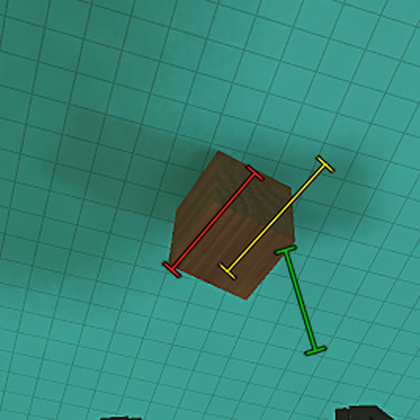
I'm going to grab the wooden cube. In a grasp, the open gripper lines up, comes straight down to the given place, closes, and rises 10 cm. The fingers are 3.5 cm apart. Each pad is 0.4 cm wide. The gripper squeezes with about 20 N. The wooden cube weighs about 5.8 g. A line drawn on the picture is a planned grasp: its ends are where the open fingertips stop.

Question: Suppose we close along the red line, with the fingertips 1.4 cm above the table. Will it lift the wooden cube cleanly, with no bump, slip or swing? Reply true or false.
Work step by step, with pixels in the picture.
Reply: Open fingertips: [171, 269] and [254, 173]
Way in: clear.
The fingers overlap it by 0.7 cm from their tips.
Width at the pads: 2.1 cm
Once gripped, the pads press on it head-on.
Weight: about 5.8 g
Center of mass: [232, 224], 0.6 cm horizontally from the middle of where it's gripped
The pads can hold that.
Answer: true
